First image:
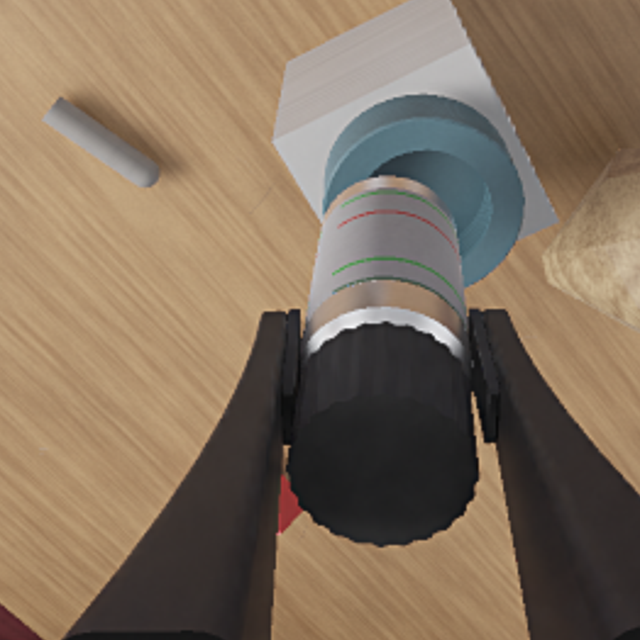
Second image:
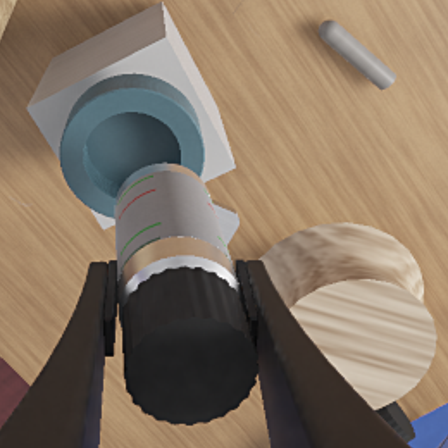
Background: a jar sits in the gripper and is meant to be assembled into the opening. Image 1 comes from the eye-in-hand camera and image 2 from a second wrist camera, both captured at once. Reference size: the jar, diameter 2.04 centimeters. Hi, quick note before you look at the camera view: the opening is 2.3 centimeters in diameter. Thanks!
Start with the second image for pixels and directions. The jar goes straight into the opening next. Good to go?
Not yet. Tilt the jar's back end 3.6° left, pivoting on its leading end. Move the jar 0.007 m left and 0.004 m towards the camera. Then slide it straight in.
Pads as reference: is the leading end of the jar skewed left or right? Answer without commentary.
Left
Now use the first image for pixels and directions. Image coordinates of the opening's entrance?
(424, 212)
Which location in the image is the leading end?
(388, 231)
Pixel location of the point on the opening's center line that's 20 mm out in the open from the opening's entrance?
(435, 275)
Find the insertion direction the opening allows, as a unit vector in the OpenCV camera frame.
[-0.01, -0.34, 0.94]
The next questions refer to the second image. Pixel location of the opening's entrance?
(132, 157)
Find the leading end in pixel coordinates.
(162, 202)
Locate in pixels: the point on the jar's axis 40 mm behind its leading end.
(183, 326)
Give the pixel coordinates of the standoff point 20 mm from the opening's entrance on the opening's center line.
(130, 199)
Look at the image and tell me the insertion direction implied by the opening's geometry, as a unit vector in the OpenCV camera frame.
[-0.01, -0.34, 0.94]
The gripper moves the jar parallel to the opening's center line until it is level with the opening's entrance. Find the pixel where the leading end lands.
(160, 173)
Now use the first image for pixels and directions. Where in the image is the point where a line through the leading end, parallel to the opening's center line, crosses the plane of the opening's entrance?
(384, 190)
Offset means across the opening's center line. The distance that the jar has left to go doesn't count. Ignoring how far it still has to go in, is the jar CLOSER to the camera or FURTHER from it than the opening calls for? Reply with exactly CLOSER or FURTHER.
CLOSER
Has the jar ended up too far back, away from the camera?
No
